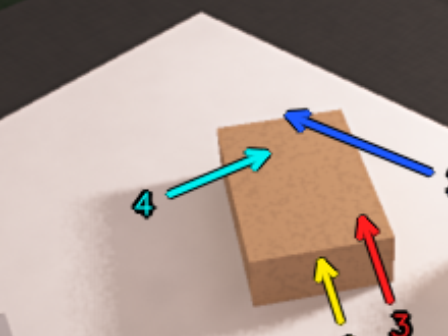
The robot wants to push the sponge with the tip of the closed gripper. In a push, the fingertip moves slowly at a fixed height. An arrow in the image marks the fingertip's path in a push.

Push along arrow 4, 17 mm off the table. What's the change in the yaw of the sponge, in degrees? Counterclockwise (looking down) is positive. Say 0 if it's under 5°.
-22

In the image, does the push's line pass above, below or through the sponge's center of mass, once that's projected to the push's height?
Above it

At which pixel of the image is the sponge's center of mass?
(300, 201)

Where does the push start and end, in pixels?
From (169, 194) to (266, 153)
